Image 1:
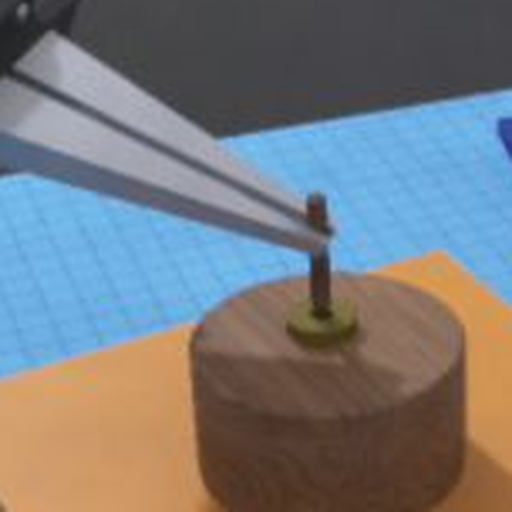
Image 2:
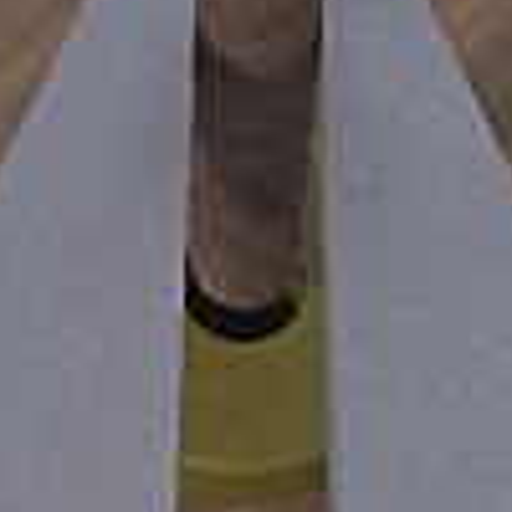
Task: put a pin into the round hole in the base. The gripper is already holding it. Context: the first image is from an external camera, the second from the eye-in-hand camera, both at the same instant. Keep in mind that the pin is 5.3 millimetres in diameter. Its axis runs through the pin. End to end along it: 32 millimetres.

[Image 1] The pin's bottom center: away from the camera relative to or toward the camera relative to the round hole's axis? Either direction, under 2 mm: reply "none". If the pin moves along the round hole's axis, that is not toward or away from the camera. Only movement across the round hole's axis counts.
none
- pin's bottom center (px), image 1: (321,303)
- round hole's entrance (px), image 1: (321,313)
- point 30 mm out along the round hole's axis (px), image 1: (317,213)
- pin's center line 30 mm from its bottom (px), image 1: (316,203)
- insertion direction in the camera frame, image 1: [0.02, 0.83, 0.55]
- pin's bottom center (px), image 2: (244,258)
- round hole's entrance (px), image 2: (243,283)
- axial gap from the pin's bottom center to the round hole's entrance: 3 mm
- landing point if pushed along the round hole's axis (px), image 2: (243,284)
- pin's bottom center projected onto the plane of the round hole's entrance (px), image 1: (321,313)
